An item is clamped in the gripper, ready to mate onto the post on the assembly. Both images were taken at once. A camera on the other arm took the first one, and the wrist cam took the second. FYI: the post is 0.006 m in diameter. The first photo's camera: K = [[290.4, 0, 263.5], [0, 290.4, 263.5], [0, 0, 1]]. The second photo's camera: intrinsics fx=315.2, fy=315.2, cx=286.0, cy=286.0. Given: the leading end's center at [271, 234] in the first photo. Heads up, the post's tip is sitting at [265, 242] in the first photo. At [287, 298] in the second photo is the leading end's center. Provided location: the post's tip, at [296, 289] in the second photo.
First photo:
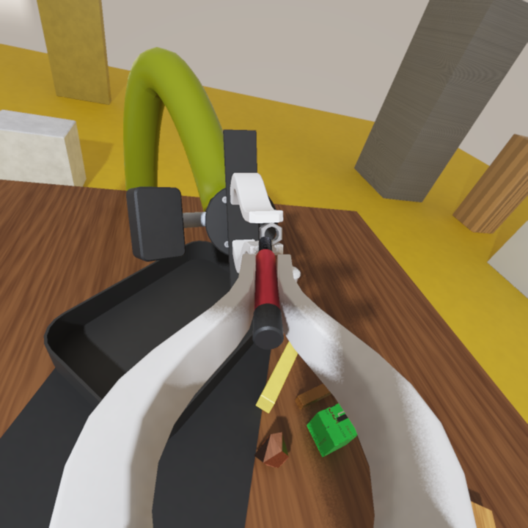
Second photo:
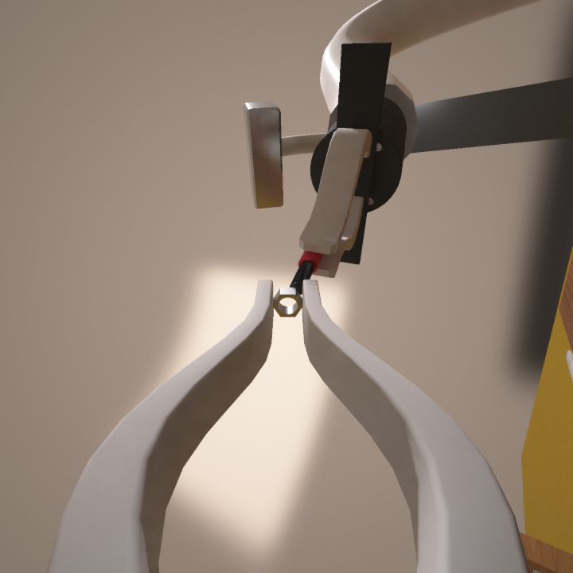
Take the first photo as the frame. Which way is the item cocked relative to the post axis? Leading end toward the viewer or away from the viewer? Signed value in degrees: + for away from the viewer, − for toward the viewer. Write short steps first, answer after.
Leading end at [271, 234]
10 mm back along its center line: [267, 232]
If it were straight, that would be at [271, 225]
The difference has a component of 5.6 px away from the viewer
At about 1.9 px/mm, that's 5.6 / 1.9 = 2.9 mm
Its rear end leans asin(2.9 / 10) = 17° that way, so its leading end points toward the viewer
Final answer: -17
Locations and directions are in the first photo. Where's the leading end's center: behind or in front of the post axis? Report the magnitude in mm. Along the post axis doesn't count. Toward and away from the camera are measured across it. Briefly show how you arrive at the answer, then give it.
The first photo: leading end at [271, 234], post at [265, 242]
The second photo: leading end at [287, 298], post at [296, 289]
Let g be the gap along the axis, d the offset away from the first photo's camera, and s the offset to the right in the first photo
s ≈ 3.3 mm
In the first photo it looks 3.4 mm out along the axis: 0.43 g - 0.9 d + 0.03 s = 3.4
In the second photo it looks 4.5 mm out along the axis: 0.68 g - 0.2 d + 0.71 s = 4.5
Solving: g = 2.4 mm, d = -2.5 mm
Final answer: 2.5 mm in front
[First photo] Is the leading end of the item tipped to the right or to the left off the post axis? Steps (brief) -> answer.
Leading end at [271, 234]
10 mm back along its center line: [267, 232]
If it were straight, that would be at [271, 225]
The difference has a component of 4.0 px to the left
At about 2.05 px/mm, that's 4.0 / 2.05 = 2.0 mm
Its rear end leans asin(2.0 / 10) = 12° that way, so its leading end points to the right
Final answer: right
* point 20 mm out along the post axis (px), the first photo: [264, 225]
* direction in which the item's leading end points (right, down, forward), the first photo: [0.19, 0.20, -0.96]
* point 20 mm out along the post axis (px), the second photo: [278, 327]
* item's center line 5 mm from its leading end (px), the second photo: [287, 305]
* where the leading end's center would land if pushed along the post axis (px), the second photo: [289, 294]
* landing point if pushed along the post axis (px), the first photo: [271, 236]
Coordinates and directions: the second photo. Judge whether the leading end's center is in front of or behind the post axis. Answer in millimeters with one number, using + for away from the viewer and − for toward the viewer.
3.8
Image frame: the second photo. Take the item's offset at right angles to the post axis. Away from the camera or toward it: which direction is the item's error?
Away from the camera.
